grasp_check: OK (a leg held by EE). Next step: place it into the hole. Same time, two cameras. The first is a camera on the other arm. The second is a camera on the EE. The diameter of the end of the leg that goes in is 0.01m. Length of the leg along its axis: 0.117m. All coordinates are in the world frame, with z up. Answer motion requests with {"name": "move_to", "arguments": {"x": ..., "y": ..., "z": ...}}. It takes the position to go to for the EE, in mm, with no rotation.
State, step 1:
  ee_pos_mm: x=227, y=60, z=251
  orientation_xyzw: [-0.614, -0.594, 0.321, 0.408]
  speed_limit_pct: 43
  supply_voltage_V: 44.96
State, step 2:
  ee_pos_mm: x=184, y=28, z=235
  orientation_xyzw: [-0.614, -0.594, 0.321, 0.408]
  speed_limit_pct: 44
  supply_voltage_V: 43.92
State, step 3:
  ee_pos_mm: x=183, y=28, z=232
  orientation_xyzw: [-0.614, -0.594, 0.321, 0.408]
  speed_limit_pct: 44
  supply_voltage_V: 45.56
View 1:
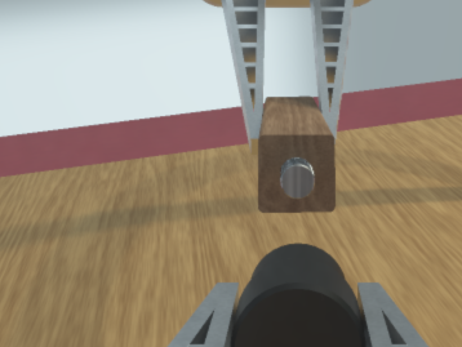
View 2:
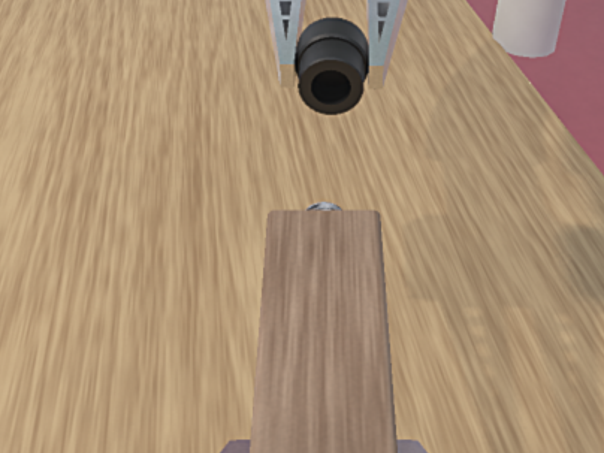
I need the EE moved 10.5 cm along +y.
{"name": "move_to", "arguments": {"x": 183, "y": 133, "z": 232}}
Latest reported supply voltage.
45.56 V
